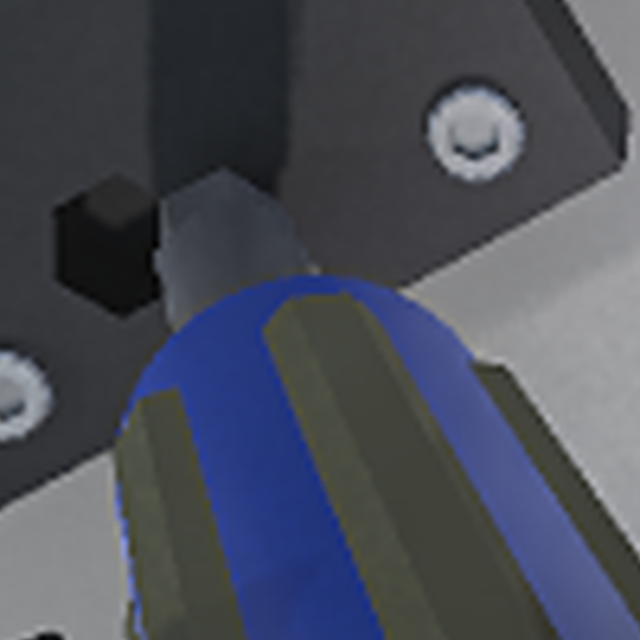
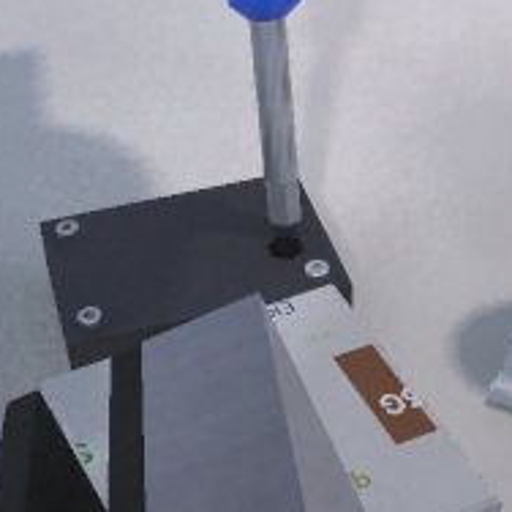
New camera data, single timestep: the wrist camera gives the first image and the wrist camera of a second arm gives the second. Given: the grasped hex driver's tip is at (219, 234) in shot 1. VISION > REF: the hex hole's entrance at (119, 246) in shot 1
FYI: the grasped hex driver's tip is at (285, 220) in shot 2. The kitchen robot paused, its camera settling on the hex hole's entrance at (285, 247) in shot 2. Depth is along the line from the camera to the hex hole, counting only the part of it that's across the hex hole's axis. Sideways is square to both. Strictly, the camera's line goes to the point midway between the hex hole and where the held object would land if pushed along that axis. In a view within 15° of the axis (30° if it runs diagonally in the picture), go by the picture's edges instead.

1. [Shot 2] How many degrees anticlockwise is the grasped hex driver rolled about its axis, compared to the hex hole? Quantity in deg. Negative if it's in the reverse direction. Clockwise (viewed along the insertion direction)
-5
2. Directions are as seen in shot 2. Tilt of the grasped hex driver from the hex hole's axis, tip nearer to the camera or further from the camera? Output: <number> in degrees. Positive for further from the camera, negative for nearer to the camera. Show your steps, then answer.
Tip at (285, 220)
30 mm back along its center line: (273, 82)
If it were straight, that would be at (279, 99)
The difference has a component of 20.7 px further from the camera
At about 2.82 px/mm, that's 20.7 / 2.82 = 7.3 mm
Its back end leans asin(7.3 / 30) = 14° that way, so its tip points nearer to the camera
So: -14
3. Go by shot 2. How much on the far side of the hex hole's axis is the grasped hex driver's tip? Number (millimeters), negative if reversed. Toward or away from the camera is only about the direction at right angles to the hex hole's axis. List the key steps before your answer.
Shot 2: tip at (285, 220), hex hole at (285, 247)
Shot 1: tip at (219, 234), hex hole at (119, 246)
Let g be the gap along the axis, d the offset away from shot 2's camera, and s the offset to the right in shot 2
s ≈ 0.1 mm
In shot 2 it looks 5.6 mm out along the axis: 0.77 g + 0.64 d = 5.6
In shot 1 it looks -3.1 mm out along the axis: 0.34 g - 0.69 d + 0.63 s = -3.1
Solving: g = 2.5 mm, d = 5.8 mm
So: 5.8
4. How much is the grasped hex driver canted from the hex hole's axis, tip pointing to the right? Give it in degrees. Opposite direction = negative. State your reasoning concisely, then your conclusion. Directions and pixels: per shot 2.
Tip at (285, 220)
30 mm back along its center line: (273, 82)
If it were straight, that would be at (279, 99)
The difference has a component of 5.9 px to the left
At about 5.13 px/mm, that's 5.9 / 5.13 = 1.2 mm
Its back end leans asin(1.2 / 30) = 2° that way, so its tip points to the right
So: 2
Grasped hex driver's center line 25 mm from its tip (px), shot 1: (262, 341)
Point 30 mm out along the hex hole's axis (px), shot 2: (280, 126)
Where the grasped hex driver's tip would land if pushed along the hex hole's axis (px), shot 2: (285, 229)
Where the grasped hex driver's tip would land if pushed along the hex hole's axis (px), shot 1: (226, 221)
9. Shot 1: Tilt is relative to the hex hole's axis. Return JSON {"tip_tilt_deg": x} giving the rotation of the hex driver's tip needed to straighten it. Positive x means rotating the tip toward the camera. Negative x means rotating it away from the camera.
{"tip_tilt_deg": 12}
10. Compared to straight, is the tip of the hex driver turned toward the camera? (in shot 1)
No
